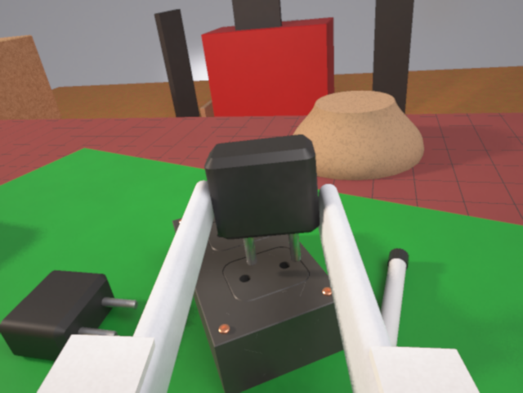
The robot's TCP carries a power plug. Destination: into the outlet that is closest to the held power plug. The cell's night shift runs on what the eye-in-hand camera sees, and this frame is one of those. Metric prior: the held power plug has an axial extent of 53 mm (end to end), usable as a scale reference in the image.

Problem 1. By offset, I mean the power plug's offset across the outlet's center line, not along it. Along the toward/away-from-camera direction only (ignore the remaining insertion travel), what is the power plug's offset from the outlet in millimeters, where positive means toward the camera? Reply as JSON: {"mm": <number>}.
{"mm": 1.0}
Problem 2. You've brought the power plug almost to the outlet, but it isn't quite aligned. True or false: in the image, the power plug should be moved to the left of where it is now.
True
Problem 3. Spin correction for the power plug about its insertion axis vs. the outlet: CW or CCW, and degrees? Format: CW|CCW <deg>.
CCW 22
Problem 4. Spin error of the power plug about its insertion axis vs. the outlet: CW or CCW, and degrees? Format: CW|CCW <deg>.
CW 22
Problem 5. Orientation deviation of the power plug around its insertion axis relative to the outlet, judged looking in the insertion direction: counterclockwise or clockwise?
clockwise
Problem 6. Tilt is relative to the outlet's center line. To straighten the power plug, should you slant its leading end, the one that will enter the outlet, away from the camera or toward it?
away
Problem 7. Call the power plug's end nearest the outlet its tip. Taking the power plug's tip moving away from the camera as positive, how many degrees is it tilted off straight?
-3°
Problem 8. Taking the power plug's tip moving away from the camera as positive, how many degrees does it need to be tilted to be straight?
3°
